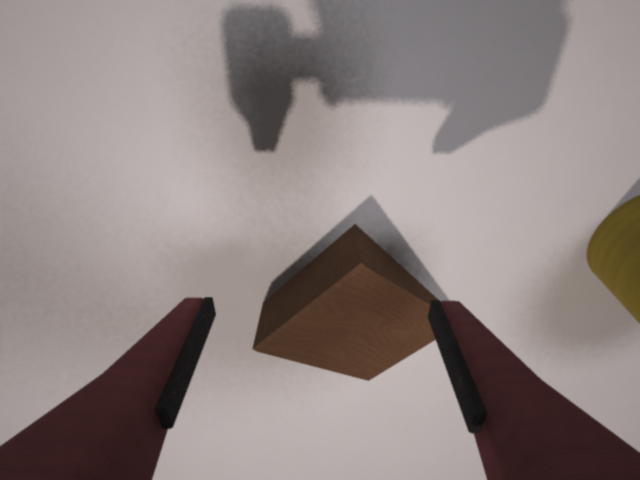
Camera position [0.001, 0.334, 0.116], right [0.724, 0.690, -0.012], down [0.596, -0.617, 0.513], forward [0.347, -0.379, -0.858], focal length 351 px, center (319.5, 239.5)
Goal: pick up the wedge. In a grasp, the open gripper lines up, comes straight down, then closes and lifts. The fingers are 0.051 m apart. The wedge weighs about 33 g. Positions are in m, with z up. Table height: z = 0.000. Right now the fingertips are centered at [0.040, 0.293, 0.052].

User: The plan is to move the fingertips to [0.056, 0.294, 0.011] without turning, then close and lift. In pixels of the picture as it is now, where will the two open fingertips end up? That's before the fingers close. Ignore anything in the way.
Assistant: [284, 250] and [428, 251]

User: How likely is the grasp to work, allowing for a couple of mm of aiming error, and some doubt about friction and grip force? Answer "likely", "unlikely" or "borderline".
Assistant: unlikely

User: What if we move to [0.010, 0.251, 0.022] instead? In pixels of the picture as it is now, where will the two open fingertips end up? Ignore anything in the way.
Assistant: [92, 264] and [246, 266]

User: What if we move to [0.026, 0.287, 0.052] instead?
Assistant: [151, 287] and [371, 289]

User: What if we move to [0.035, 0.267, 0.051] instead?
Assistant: [144, 346] and [336, 349]

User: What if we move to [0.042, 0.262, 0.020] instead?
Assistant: [194, 293] and [338, 295]
